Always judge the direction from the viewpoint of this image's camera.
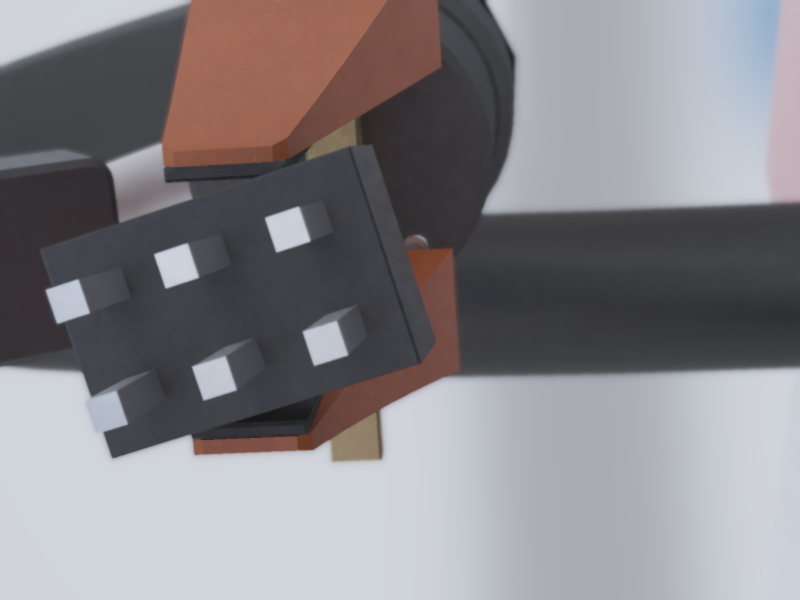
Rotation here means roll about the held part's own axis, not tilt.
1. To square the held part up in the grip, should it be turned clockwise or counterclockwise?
clockwise
